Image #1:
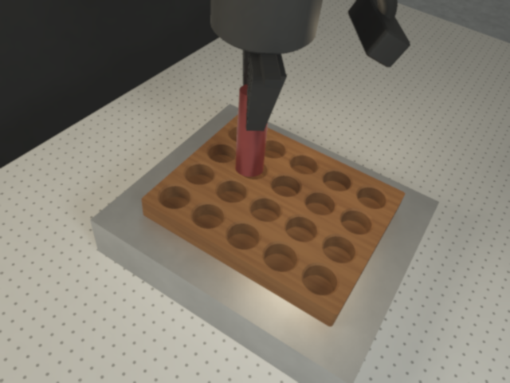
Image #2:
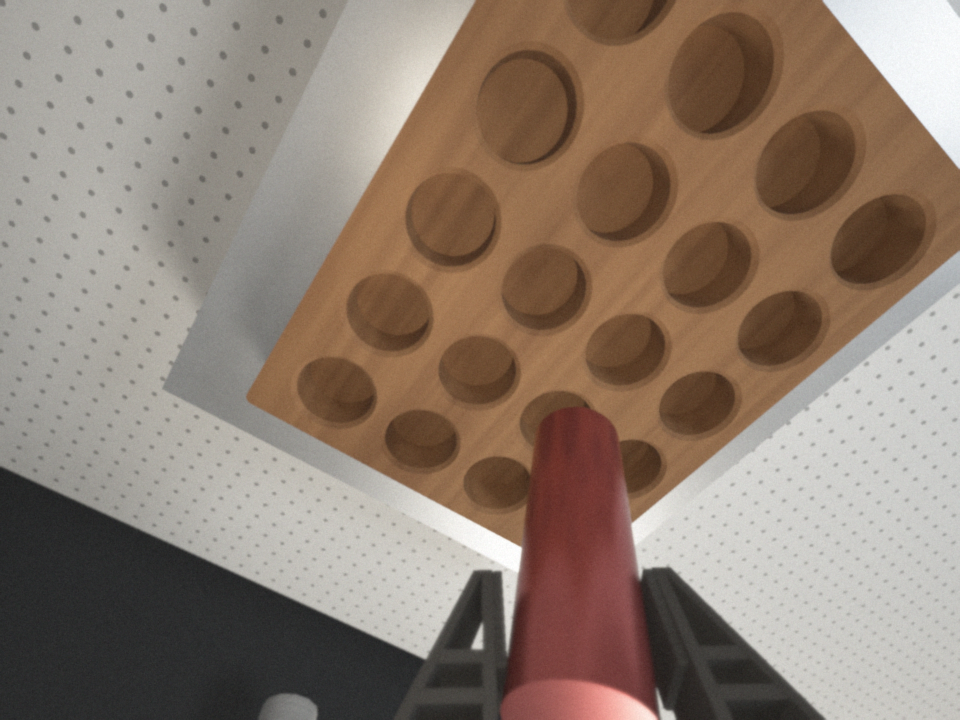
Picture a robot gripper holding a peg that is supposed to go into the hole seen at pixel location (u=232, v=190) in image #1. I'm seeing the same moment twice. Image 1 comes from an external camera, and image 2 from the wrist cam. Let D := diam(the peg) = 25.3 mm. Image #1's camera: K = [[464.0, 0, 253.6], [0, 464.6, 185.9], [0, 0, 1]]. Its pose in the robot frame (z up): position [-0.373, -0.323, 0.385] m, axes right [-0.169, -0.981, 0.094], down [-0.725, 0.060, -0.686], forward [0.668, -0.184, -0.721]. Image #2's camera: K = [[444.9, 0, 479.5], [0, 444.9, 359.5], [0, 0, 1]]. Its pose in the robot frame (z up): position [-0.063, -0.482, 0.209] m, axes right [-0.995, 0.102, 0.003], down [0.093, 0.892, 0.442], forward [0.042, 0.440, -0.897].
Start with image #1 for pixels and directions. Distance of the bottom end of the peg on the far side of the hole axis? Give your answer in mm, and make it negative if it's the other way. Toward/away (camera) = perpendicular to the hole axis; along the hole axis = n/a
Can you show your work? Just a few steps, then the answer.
Image #1: tip at (249, 168), hole at (232, 190)
Image #2: tip at (576, 441), hole at (556, 425)
Let g be the gap along the axis, d the offset away from image #1's camera, and s the offset to the right in image #1
s ≈ 13.6 mm
In image #1 it looks 20.4 mm out along the axis: 0.68 g + 0.73 d - 0.02 s = 20.4
In image #2 it looks 6.3 mm out along the axis: 0.58 g - 0.33 d - 0.74 s = 6.3
Solving: g = 29.0 mm, d = 1.3 mm
So: 1.3
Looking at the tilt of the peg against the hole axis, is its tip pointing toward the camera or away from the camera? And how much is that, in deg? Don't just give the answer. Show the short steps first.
If it were straight, the peg would be seen about 46° from end-on
It's seen about 57° from end-on
Its rear end leans 57 - 46 = 11° away from the camera, so its tip points toward the camera
So: 11° toward
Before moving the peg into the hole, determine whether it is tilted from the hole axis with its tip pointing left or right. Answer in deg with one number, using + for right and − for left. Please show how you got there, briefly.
Tip at (249, 168)
30 mm back along its center line: (251, 139)
If it were straight, that would be at (252, 143)
The difference has a component of 1.2 px left
At about 1.18 px/mm, that's 1.2 / 1.18 = 1.0 mm
Its rear end leans asin(1.0 / 30) = 2° that way, so its tip points right
So: 2
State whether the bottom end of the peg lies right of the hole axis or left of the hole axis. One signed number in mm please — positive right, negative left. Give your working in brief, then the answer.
Tip at (249, 168), hole at (232, 190)
Gap along the axis ≈ 28.8 mm
Pushed straight in, it lands at (246, 190)
Its miss has a component of 14.6 px right
Scale that way ≈ 1.07 px/mm
Offset = 14.6 / 1.07 = 13.6 mm
So: 13.6
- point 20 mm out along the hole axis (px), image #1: (233, 175)
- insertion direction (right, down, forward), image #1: [-0.09, 0.69, 0.72]
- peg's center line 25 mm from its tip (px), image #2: (576, 500)
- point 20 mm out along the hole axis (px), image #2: (566, 458)
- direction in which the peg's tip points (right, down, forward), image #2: [0.18, -0.45, 0.88]
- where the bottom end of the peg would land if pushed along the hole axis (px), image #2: (560, 393)
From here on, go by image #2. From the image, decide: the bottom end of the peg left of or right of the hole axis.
right
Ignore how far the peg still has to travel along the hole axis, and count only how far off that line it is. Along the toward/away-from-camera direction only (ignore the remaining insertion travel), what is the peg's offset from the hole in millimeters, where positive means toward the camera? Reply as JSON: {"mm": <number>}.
{"mm": 12.9}
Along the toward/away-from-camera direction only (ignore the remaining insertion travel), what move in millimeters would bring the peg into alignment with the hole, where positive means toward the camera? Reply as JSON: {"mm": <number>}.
{"mm": -12.9}
